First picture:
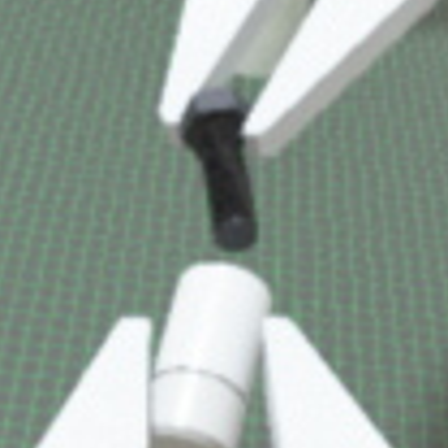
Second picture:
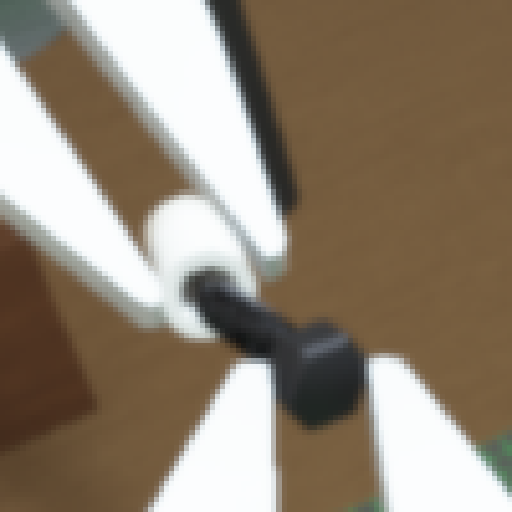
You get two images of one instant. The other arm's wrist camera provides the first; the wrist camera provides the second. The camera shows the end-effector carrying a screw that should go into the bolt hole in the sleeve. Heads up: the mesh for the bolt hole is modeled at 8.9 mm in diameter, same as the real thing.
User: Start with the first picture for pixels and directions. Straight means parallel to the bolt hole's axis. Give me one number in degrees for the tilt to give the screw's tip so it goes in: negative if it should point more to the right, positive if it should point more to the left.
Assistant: +18°
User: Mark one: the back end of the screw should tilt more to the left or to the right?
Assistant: right
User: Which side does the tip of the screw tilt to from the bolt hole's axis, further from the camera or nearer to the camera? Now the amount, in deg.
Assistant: Nearer, 8 deg
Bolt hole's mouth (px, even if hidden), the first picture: (225, 294)
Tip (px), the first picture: (236, 238)
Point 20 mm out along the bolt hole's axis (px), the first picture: (249, 202)
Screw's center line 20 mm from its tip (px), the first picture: (222, 157)
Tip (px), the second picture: (216, 303)
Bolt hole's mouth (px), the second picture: (209, 294)
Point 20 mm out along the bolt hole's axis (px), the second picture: (228, 342)
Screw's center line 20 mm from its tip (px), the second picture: (283, 350)
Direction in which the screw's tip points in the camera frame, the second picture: [-0.49, -0.36, 0.79]
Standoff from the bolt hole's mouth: 0.010 m
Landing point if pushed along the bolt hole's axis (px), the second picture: (207, 281)
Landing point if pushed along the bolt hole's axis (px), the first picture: (224, 285)
